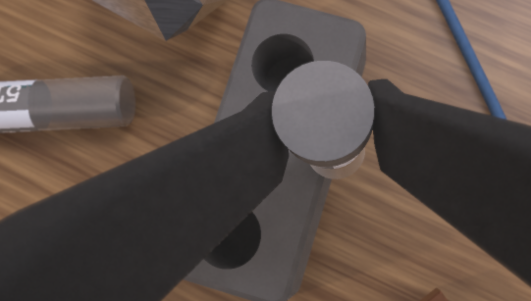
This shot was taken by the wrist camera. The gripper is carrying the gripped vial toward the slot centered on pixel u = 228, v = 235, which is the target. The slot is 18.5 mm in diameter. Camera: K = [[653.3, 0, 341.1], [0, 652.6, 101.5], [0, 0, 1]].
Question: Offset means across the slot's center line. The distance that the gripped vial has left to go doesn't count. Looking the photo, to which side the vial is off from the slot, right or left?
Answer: Right
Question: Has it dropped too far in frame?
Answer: No
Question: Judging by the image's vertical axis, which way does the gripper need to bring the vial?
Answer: Down
